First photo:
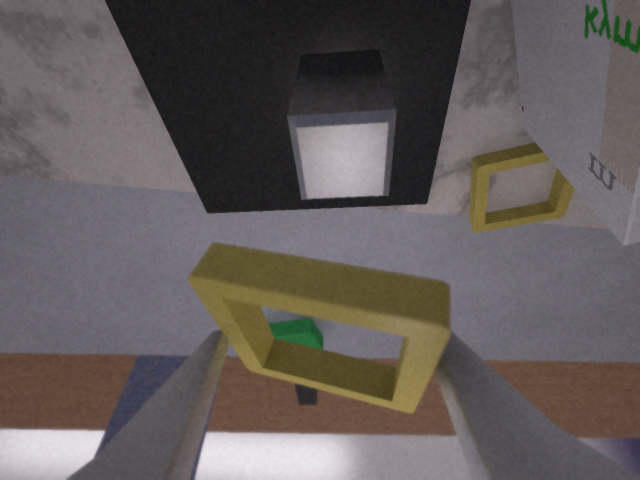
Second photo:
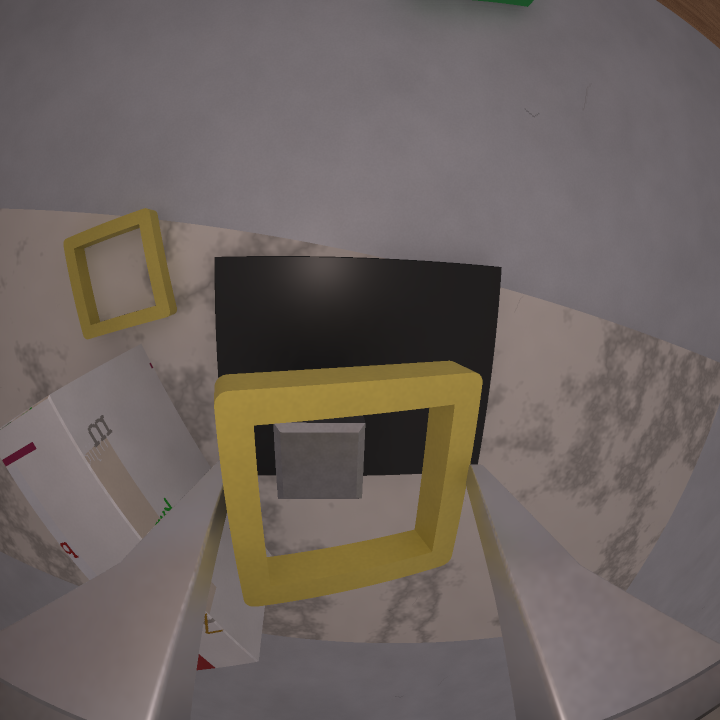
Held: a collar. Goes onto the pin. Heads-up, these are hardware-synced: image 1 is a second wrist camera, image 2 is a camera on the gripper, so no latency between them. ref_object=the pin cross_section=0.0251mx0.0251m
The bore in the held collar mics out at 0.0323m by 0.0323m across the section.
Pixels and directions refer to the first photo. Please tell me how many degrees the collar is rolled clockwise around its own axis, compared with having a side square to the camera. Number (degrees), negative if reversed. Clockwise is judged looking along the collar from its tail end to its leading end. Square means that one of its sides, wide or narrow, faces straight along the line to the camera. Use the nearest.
-12

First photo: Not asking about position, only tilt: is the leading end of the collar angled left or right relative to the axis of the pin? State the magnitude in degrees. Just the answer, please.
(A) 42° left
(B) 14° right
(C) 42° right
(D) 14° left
B

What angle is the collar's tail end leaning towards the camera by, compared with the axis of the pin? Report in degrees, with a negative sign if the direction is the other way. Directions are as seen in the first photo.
0

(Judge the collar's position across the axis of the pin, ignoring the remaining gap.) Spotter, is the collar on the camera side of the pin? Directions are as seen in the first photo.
No

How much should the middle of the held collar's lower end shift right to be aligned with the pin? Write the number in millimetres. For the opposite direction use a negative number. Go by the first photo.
3.8
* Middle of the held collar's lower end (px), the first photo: (328, 321)
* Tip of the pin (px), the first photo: (343, 164)
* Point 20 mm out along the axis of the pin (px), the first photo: (345, 218)
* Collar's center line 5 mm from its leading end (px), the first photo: (321, 342)
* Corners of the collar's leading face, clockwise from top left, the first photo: (207, 239), (453, 280), (415, 380), (260, 342)
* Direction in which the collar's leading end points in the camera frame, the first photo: [0.26, -0.71, 0.65]
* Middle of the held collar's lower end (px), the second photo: (344, 479)
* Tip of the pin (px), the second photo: (319, 466)
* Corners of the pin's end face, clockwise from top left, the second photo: (280, 432), (358, 432), (356, 497), (283, 497)
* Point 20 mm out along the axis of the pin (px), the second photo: (319, 508)
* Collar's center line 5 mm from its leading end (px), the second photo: (353, 494)
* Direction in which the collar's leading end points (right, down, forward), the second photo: [-0.34, -0.25, 0.91]
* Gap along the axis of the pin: 34.2 mm
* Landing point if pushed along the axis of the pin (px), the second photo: (336, 410)
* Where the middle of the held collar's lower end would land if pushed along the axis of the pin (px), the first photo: (329, 214)

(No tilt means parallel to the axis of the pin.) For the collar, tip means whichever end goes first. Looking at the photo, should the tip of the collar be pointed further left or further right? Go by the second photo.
It should be pointed further right.
